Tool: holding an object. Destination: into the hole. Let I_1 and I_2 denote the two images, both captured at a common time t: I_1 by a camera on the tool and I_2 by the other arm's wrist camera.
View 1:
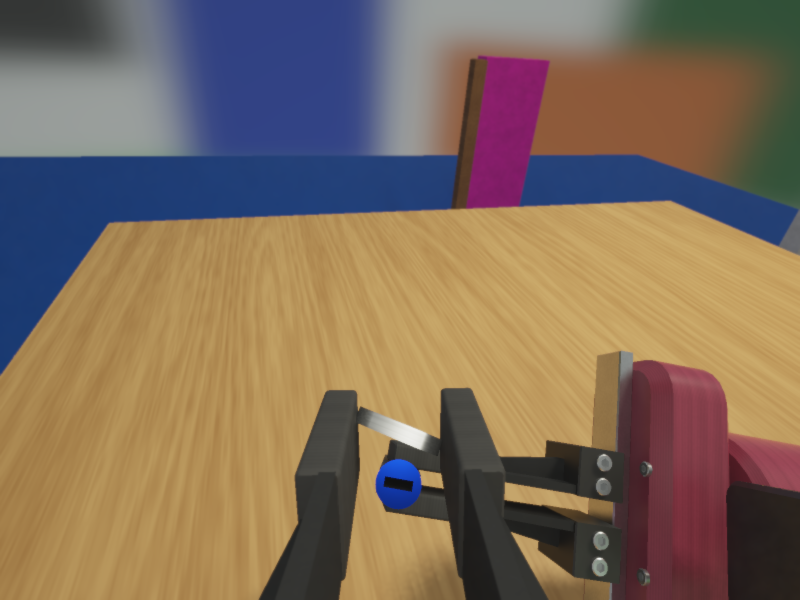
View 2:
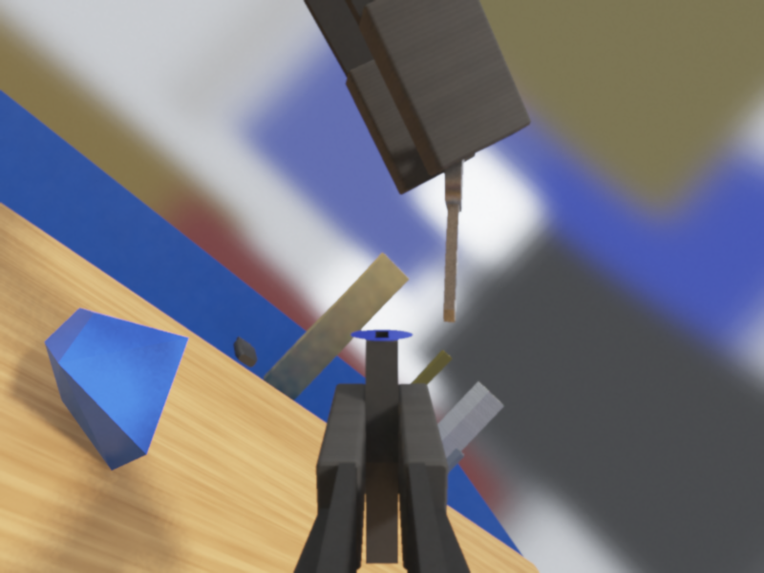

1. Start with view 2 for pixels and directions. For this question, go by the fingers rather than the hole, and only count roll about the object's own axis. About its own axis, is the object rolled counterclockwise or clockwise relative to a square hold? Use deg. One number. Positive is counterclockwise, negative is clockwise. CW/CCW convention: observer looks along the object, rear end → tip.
-23
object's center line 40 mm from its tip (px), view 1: (398, 430)
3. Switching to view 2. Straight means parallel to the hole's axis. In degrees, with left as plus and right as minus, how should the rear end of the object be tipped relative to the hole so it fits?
+2°
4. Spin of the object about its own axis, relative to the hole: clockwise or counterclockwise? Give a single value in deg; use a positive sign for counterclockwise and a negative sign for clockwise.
-12
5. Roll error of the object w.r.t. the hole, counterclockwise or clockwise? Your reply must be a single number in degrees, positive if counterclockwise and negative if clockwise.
-12
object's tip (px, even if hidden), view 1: (407, 433)
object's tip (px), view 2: (449, 321)
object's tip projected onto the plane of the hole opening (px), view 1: (407, 433)
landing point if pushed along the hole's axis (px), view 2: (449, 334)
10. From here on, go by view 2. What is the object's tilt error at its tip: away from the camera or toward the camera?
The tip is off by 4° toward the camera.
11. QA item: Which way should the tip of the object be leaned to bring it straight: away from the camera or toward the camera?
The tip should be leaned 4° away from the camera.
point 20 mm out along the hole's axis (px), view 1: (398, 495)
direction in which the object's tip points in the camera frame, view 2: [-0.04, 1.00, -0.01]
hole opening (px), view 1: (398, 484)
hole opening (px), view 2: (382, 334)
